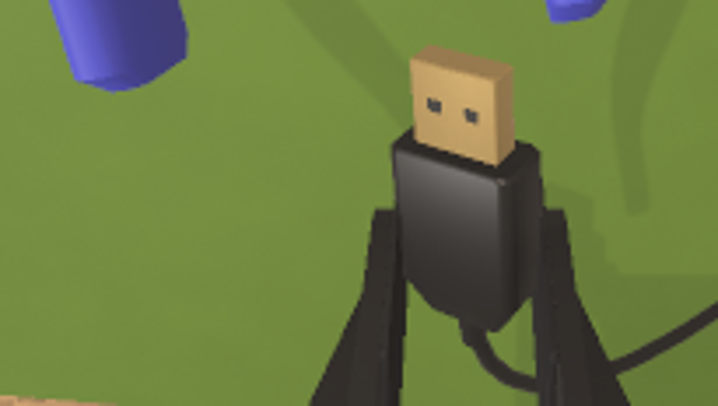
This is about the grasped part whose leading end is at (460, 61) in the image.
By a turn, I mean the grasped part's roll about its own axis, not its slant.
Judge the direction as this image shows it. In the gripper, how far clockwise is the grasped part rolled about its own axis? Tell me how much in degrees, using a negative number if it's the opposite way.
31
